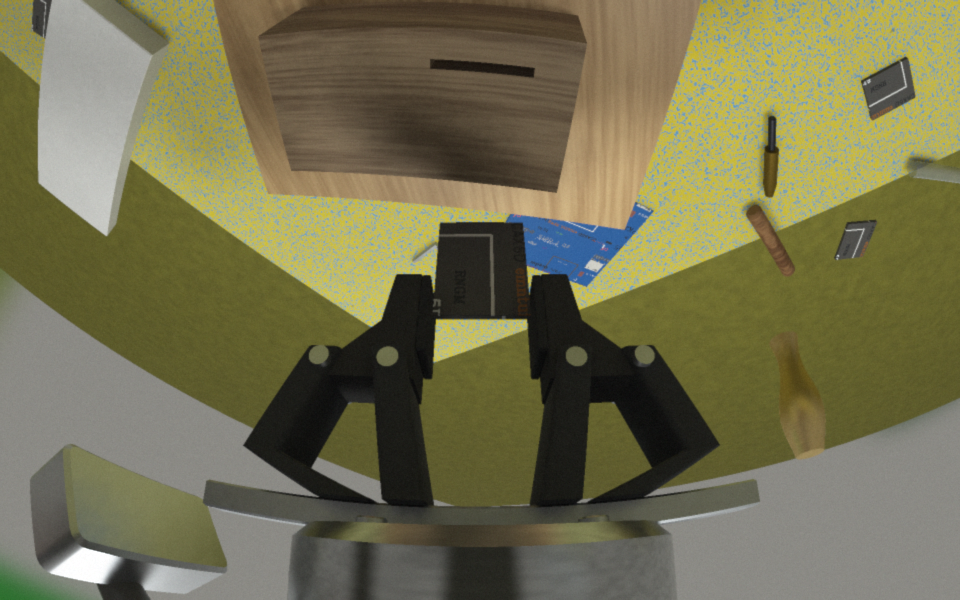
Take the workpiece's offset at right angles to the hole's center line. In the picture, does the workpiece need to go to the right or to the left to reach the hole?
It needs to go to the left.
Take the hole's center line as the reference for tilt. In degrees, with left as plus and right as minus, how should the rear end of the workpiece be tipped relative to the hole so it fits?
+7°
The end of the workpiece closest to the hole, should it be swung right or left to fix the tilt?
It should be swung right.
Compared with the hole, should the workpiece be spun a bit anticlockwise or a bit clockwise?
clockwise
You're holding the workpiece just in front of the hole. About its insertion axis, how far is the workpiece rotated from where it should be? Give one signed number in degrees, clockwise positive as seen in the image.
-3°
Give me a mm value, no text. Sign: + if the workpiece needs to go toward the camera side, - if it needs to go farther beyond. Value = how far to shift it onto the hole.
45
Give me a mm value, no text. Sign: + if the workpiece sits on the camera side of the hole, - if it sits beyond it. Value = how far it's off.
-45
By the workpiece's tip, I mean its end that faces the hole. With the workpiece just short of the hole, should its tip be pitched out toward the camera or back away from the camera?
Back away from the camera
